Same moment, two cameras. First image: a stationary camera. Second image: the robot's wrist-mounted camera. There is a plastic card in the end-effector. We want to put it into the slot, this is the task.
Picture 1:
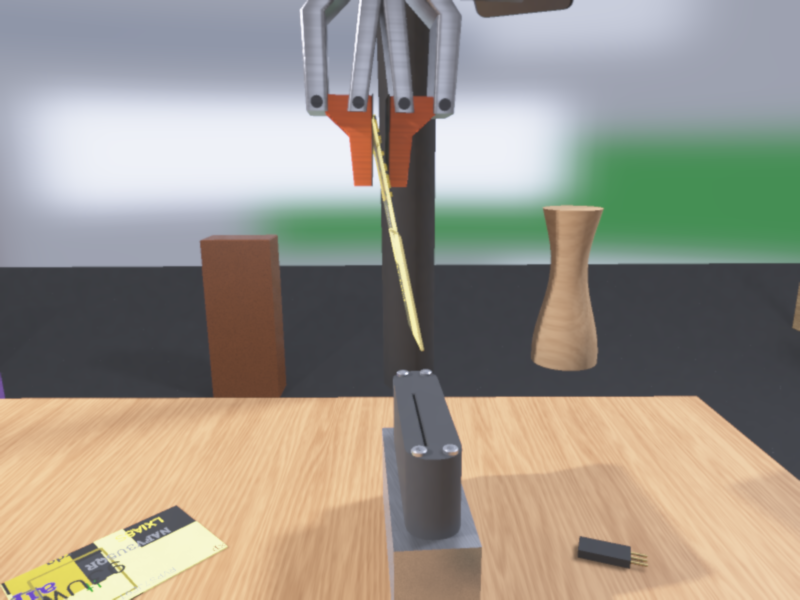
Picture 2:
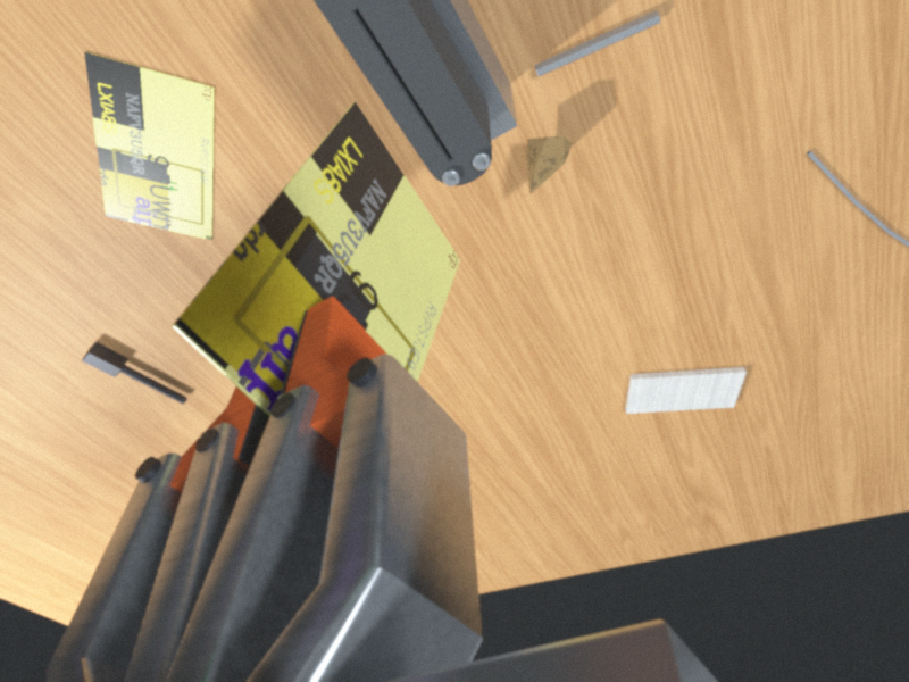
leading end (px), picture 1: x=415, y=336
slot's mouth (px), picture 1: x=419, y=416
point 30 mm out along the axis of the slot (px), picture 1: x=419, y=353
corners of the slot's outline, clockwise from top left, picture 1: x=412, y=394, x=414, y=394, x=427, y=444, x=424, y=444
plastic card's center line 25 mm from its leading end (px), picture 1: x=403, y=277
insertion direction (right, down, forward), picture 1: [0.01, 0.97, 0.24]
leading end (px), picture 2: x=411, y=187
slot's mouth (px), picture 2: x=407, y=91
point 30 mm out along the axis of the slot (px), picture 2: x=400, y=133
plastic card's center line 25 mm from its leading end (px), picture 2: x=384, y=237
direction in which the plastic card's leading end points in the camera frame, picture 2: [0.22, -0.68, 0.70]
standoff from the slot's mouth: 41 mm
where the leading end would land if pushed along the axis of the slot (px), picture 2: x=418, y=123
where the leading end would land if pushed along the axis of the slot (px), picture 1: x=415, y=427
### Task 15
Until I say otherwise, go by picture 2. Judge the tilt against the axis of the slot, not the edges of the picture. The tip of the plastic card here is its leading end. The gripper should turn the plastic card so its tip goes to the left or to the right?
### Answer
So the tip goes to the left.
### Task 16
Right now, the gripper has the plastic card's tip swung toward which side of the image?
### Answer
Right
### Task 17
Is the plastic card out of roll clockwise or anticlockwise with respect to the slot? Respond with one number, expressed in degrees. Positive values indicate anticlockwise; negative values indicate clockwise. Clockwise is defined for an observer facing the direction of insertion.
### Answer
0.6
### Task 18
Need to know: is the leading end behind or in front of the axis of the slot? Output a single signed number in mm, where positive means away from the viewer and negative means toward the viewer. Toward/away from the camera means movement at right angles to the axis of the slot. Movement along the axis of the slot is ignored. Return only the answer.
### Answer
10
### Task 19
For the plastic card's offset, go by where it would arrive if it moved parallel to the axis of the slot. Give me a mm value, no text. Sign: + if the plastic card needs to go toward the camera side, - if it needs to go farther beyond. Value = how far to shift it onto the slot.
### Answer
10
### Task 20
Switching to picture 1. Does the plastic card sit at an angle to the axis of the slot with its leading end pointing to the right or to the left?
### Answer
right
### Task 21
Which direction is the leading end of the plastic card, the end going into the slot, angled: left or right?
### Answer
right
